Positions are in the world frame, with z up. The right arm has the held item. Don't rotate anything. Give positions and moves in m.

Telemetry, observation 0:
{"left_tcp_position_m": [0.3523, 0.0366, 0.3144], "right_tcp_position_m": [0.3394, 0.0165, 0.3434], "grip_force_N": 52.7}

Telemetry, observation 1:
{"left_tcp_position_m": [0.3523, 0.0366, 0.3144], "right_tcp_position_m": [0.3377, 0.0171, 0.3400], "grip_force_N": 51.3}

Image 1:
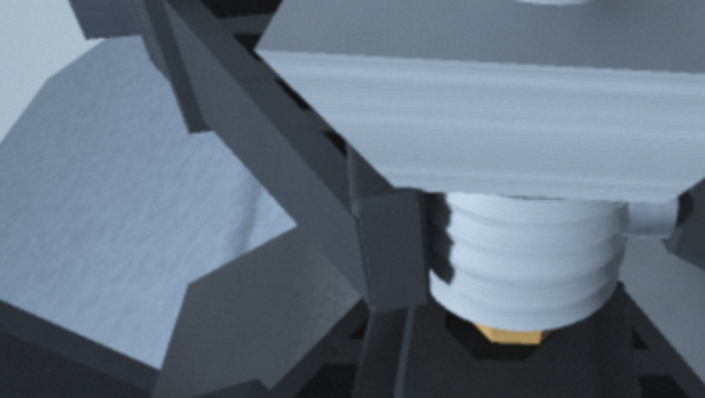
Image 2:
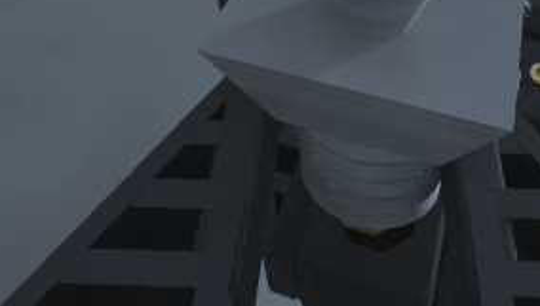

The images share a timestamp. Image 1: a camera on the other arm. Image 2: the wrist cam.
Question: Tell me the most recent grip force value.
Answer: 51.3 N
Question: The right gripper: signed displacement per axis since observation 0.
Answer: [-0.0017, 0.0006, -0.0034]
